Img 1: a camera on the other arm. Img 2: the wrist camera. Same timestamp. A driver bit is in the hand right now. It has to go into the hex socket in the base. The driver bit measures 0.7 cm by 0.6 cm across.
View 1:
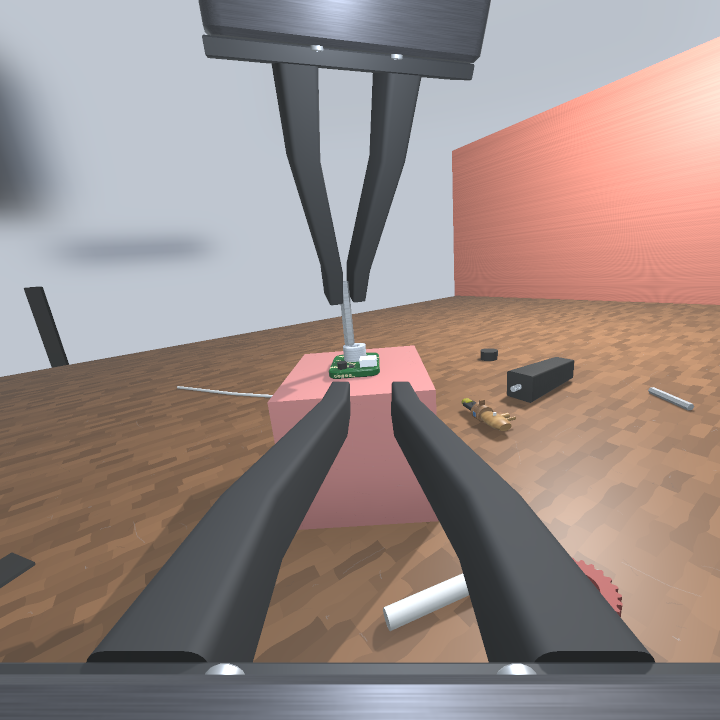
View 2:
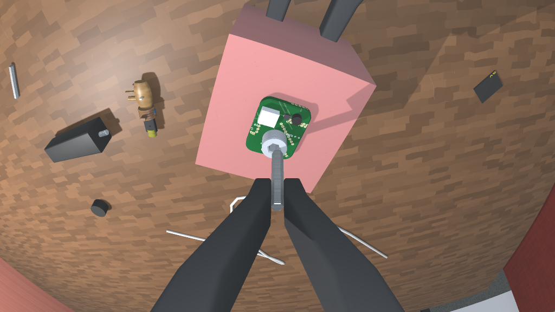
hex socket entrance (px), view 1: (354, 345)
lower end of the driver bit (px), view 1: (349, 344)
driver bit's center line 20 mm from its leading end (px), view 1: (346, 315)
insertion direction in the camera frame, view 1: [0.09, 0.96, 0.27]
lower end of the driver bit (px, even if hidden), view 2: (277, 153)
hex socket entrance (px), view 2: (274, 148)
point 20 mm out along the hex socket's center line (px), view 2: (274, 171)
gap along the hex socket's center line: 0.2 mm
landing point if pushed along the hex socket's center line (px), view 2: (277, 153)
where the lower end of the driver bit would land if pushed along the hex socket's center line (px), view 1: (349, 344)
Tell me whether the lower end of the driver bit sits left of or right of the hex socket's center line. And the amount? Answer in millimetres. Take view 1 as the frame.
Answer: 2.8 mm left
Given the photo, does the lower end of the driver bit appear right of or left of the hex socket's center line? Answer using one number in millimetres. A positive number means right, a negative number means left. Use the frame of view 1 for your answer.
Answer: -2.8
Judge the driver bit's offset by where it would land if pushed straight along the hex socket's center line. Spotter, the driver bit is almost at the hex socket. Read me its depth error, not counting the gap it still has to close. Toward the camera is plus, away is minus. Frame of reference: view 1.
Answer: -2.9 mm
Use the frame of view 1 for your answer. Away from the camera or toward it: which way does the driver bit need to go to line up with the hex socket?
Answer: toward
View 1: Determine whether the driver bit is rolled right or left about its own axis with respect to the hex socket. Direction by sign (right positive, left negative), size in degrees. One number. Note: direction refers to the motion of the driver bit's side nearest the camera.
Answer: 20
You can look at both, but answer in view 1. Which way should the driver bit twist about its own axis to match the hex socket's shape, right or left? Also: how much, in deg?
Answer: 20 degrees left
